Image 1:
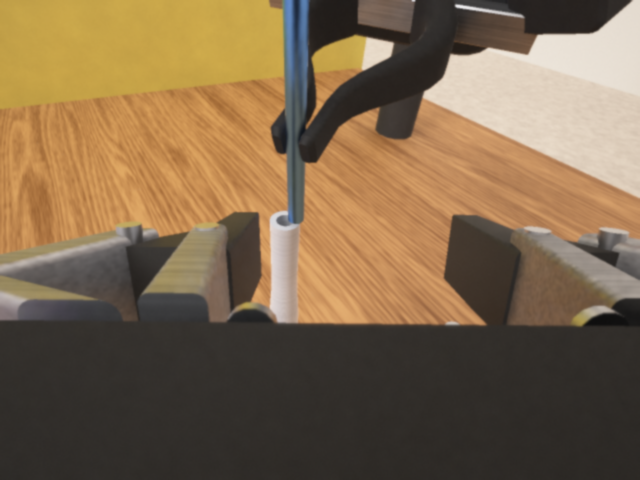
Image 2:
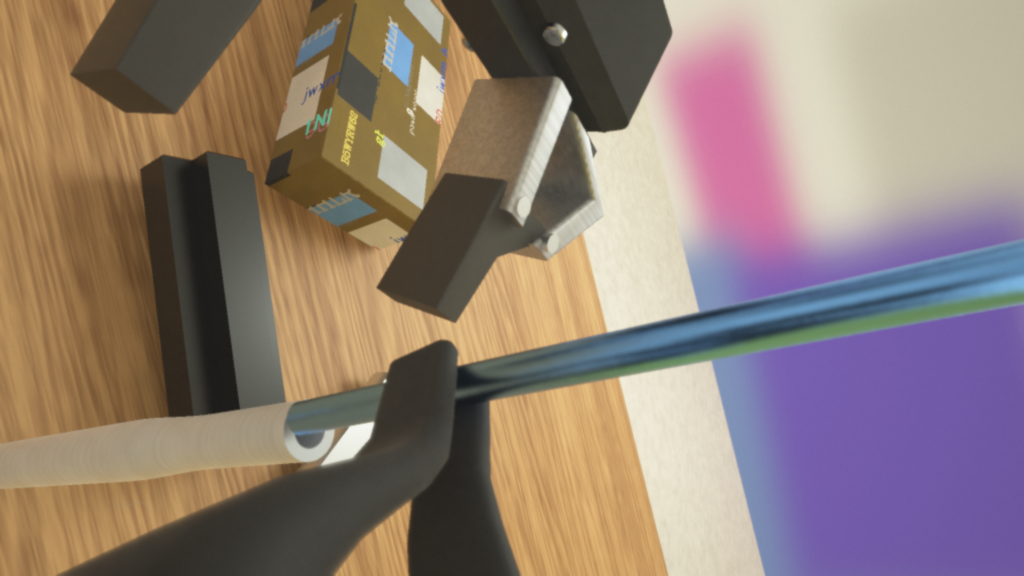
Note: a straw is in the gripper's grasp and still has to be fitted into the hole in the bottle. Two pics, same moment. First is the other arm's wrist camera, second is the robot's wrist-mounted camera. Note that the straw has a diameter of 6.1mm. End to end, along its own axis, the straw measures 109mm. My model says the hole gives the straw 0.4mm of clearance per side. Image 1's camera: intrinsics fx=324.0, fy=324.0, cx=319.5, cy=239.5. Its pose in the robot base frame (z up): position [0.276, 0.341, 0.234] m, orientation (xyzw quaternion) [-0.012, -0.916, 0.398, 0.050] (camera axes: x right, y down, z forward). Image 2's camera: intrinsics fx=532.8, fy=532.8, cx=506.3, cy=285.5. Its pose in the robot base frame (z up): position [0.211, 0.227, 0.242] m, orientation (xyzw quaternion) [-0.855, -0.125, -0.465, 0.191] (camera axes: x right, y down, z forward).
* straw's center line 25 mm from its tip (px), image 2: [408, 396]
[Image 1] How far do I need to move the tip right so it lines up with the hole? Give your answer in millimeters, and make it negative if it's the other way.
-4.0
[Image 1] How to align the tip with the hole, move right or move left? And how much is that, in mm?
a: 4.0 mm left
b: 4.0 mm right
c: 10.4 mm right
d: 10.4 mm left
a
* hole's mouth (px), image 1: [285, 220]
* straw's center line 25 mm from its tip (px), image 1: [295, 160]
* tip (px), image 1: [296, 218]
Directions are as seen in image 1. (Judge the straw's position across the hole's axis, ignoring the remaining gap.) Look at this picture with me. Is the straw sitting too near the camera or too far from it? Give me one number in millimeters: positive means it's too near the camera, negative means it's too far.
+1.1 mm
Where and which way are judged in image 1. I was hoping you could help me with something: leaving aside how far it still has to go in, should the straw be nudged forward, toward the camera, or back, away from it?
back
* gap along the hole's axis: 2.0 mm
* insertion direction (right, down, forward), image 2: [-0.84, 0.21, 0.49]
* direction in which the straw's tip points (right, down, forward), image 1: [-0.05, 0.69, 0.72]
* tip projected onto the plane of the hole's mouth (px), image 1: [295, 222]
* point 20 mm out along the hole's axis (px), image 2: [388, 420]
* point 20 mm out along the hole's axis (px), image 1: [285, 174]
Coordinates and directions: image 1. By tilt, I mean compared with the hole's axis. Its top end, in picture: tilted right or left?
left
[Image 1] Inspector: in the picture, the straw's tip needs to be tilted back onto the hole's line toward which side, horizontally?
Left
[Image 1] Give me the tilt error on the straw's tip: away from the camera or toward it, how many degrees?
Away from the camera, 3°
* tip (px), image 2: [300, 418]
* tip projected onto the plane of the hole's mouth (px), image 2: [293, 419]
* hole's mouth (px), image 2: [310, 429]
